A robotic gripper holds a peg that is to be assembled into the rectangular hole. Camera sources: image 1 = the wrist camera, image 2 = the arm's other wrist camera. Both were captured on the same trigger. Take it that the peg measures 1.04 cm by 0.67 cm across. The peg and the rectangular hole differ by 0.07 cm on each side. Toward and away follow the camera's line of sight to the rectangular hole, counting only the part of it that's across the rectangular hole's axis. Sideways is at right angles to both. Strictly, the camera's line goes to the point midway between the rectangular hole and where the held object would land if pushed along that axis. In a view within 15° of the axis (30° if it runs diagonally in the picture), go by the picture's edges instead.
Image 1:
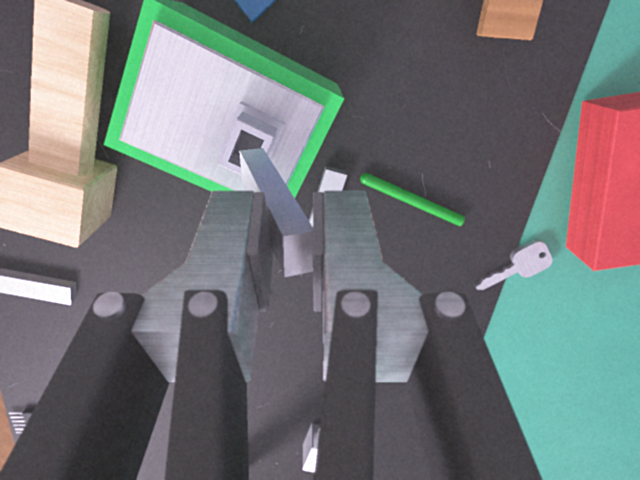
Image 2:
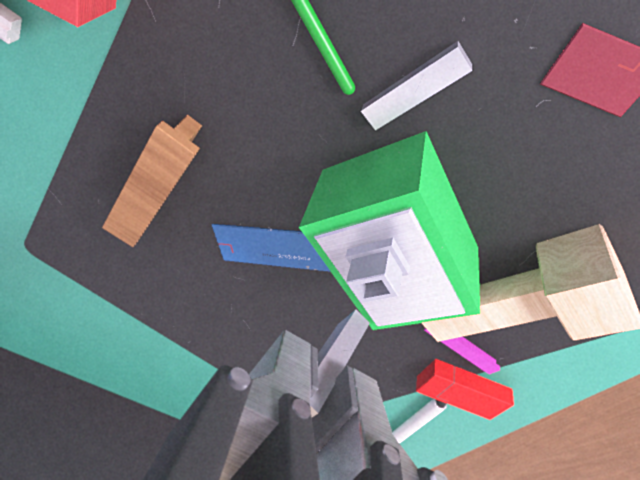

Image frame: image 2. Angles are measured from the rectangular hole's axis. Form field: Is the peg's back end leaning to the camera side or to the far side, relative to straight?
The back end leans 17° to the camera side.
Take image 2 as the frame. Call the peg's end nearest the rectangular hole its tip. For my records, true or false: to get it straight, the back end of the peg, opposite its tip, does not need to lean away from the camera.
False
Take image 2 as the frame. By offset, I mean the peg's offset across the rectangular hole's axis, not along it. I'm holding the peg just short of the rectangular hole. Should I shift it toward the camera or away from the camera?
I should shift it away from the camera.
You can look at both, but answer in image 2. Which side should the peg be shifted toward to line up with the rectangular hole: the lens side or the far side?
the far side
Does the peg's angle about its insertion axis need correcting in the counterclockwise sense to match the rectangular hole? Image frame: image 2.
No.
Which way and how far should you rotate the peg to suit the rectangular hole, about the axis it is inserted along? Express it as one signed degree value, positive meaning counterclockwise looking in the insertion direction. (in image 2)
-26°
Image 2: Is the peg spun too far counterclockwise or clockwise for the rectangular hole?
Counterclockwise
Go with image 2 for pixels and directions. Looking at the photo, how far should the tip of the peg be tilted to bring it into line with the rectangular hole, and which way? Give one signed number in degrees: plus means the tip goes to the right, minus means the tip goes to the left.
-12°
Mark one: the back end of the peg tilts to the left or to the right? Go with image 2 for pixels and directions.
left
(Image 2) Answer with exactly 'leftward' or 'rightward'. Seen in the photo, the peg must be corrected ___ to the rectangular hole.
rightward
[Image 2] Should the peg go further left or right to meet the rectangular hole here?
right
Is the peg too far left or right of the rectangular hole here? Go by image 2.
left
